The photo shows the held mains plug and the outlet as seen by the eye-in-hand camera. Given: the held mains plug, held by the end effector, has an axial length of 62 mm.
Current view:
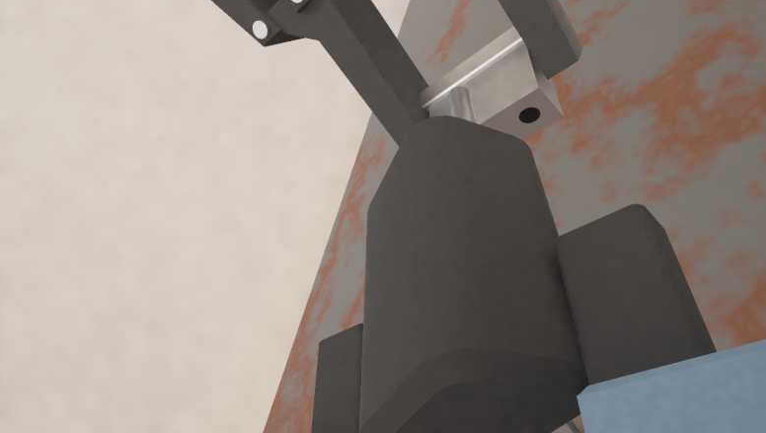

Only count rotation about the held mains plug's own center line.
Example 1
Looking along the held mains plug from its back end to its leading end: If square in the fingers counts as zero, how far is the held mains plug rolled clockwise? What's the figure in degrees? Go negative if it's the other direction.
-25.5
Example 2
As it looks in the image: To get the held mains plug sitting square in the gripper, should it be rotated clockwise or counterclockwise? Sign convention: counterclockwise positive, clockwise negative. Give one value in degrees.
-25.5
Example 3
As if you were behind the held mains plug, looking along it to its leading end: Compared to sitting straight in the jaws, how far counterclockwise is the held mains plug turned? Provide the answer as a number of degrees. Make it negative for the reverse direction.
25.5
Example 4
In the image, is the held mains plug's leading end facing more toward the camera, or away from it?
away
